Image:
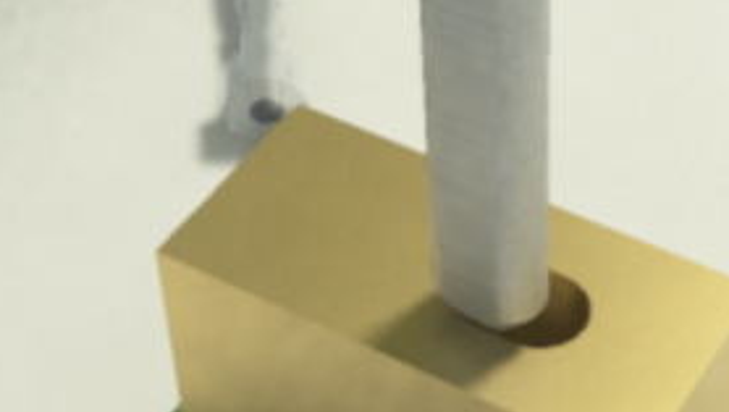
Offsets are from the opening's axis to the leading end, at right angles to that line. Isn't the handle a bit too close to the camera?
Yes
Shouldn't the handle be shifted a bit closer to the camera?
No
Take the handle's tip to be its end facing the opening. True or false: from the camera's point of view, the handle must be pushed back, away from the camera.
True
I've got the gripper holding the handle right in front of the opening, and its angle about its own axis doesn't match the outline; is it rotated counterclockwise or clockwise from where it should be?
It's rotated 3° clockwise from where it should be.
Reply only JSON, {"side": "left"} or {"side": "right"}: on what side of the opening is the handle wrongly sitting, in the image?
{"side": "left"}
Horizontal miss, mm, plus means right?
-4.0 mm
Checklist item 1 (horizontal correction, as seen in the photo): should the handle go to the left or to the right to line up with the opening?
Right
